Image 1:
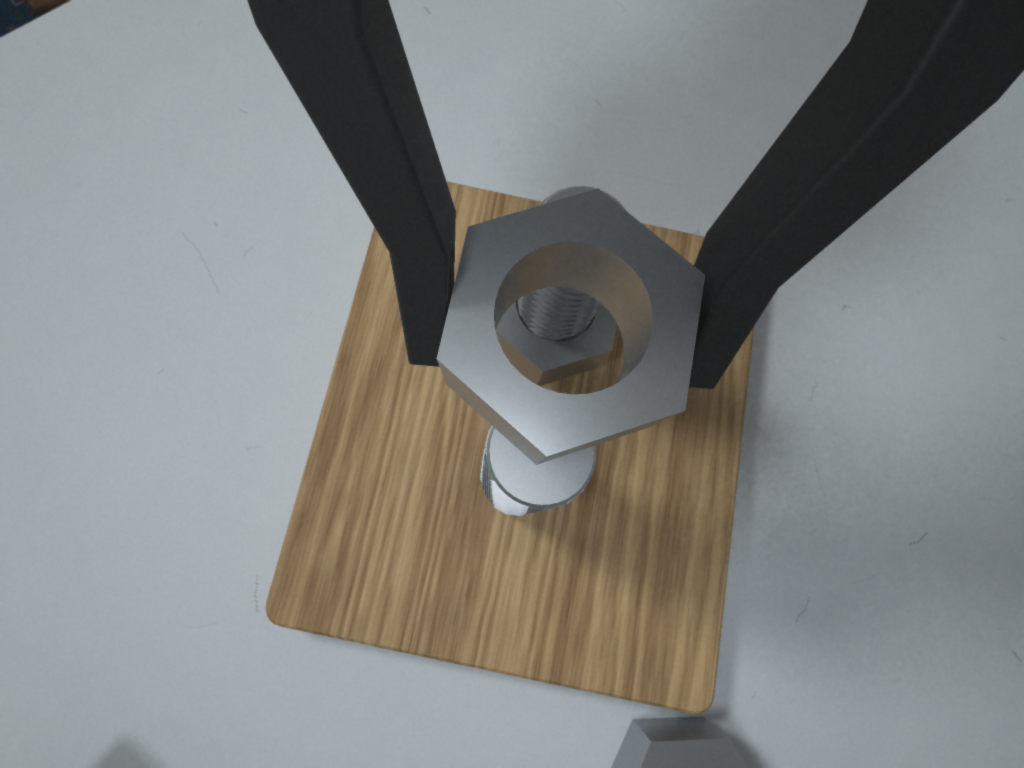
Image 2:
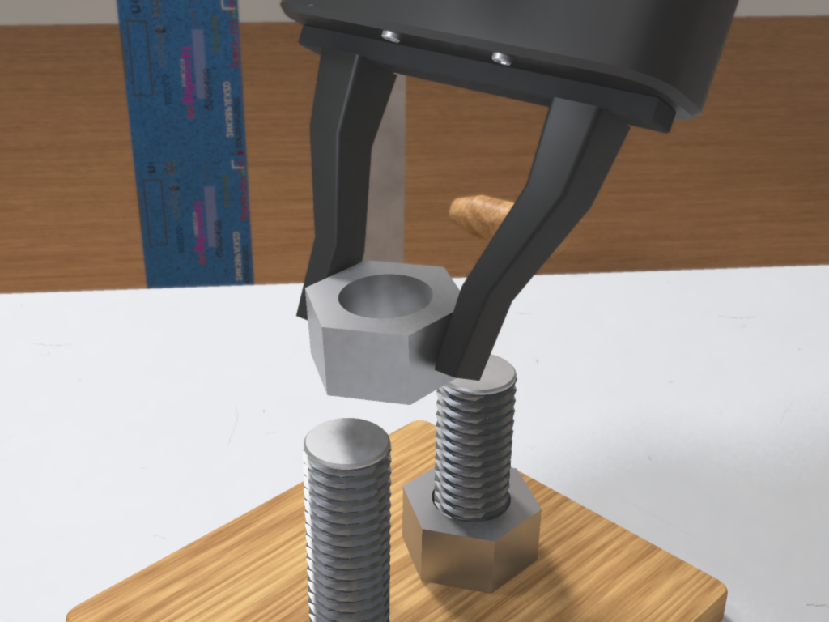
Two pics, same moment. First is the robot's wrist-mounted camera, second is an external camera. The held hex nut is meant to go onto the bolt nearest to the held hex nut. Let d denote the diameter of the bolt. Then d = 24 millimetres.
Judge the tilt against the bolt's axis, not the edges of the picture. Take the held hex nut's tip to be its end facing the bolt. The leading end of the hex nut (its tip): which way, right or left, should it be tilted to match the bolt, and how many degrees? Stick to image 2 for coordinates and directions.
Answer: Left, 3°

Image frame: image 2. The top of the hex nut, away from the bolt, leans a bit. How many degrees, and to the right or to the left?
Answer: 3° to the left

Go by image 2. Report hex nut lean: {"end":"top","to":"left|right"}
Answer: {"end":"top","to":"left"}

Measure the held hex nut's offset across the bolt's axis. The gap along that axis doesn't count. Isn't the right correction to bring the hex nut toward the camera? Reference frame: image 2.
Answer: Yes

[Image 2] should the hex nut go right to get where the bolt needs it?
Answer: no
